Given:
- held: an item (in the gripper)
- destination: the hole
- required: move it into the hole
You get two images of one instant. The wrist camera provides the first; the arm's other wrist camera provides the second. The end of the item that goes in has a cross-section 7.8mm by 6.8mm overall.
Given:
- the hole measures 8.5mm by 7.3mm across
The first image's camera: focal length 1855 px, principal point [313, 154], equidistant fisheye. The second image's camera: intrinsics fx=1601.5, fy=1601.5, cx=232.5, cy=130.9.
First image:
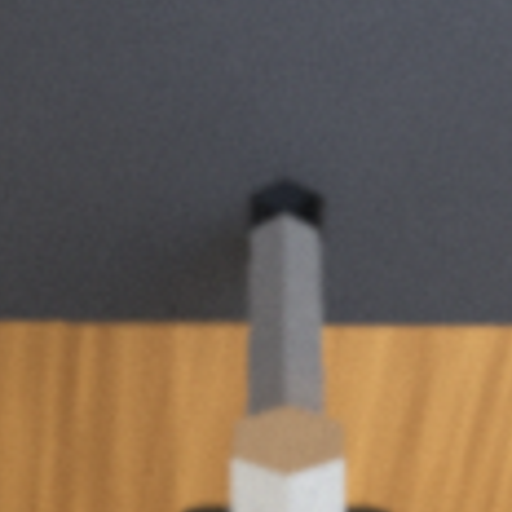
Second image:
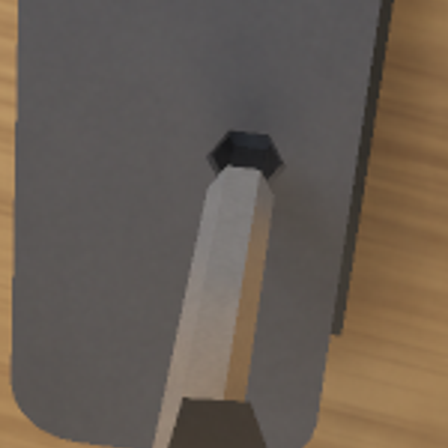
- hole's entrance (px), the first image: [285, 218]
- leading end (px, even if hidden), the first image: [284, 246]
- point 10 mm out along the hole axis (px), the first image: [284, 263]
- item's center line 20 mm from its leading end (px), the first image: [285, 347]
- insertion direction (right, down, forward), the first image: [-0.01, -0.43, 0.90]
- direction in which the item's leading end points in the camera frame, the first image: [-0.01, -0.43, 0.90]
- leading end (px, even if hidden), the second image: [241, 190]
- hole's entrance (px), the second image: [246, 162]
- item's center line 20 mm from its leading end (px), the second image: [223, 291]
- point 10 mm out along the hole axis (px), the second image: [237, 208]
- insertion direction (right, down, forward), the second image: [0.10, -0.51, 0.85]
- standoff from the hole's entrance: 6.2 mm
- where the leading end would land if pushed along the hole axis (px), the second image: [246, 162]
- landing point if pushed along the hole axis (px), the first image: [285, 218]
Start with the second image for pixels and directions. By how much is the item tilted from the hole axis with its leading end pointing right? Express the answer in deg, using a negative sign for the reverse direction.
0
